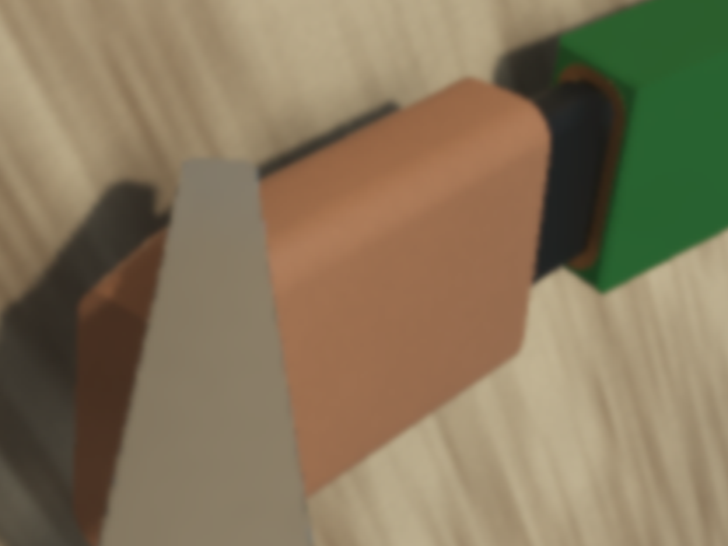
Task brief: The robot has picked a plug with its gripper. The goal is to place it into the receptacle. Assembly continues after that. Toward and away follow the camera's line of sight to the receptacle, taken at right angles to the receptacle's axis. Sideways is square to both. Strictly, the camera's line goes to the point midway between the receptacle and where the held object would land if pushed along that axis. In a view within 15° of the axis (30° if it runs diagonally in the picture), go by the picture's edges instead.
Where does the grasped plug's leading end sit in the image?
(572, 169)
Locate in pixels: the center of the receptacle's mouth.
(578, 168)
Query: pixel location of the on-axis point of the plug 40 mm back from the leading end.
(204, 388)
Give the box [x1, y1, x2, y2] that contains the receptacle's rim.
[544, 77, 614, 255]
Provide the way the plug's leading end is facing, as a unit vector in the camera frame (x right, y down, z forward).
[0.68, -0.25, 0.69]
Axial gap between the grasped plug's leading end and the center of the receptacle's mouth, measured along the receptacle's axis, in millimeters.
1 mm
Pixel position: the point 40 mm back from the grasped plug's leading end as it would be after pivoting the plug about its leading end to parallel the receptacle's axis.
(150, 361)
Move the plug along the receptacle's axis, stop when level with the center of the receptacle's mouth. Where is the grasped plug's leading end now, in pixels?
(576, 167)
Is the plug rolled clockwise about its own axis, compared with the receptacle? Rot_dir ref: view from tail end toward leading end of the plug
No
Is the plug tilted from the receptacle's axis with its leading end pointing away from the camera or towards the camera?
Away
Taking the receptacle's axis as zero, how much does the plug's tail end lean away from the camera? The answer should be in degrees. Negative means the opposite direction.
-6.1
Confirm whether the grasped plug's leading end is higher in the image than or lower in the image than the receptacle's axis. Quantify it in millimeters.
0 mm
